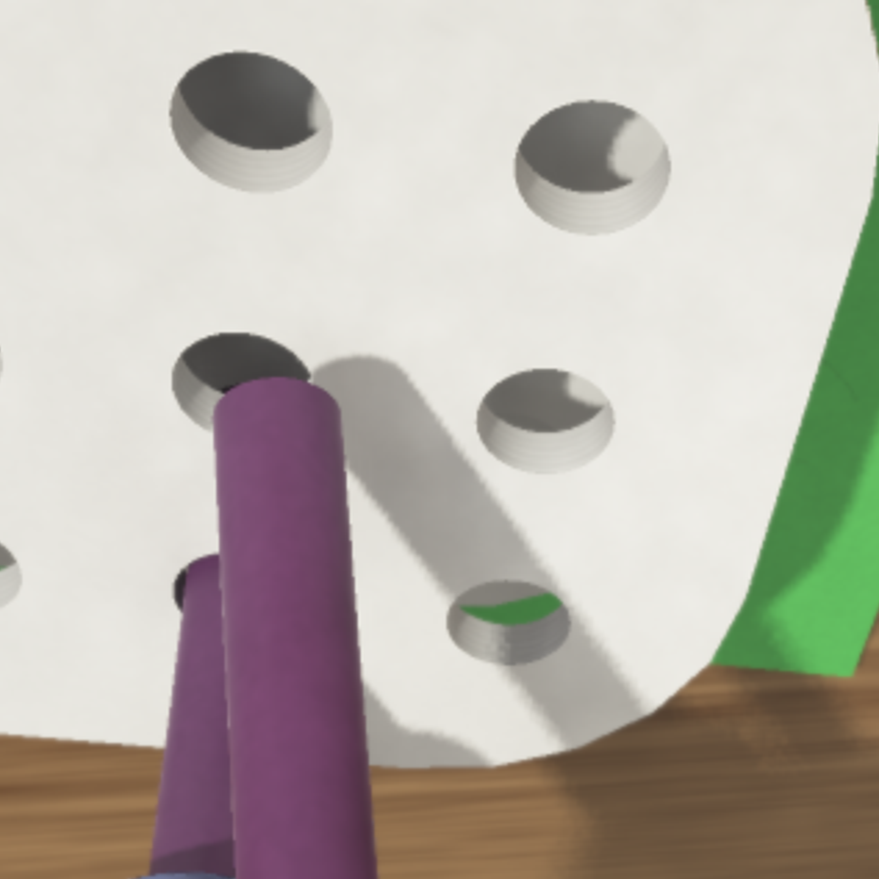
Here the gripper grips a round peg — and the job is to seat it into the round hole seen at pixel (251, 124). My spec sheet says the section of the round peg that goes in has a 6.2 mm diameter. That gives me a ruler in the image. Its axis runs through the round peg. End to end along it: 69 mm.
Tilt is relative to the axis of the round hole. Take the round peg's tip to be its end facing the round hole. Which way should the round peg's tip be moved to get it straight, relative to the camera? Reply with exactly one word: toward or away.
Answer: away

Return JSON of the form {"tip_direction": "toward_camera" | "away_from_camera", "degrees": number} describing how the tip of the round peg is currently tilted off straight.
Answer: {"tip_direction": "toward_camera", "degrees": 10}

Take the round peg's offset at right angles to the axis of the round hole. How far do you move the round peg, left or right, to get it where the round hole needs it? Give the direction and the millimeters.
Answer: 2.7 mm left

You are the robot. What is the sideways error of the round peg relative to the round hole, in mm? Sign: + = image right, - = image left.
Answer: +2.7 mm

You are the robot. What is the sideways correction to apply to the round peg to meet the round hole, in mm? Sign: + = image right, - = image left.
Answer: -2.7 mm

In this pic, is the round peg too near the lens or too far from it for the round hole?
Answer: Too far

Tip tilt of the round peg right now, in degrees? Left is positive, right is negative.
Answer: +8°

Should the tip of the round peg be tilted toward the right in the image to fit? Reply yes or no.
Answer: yes
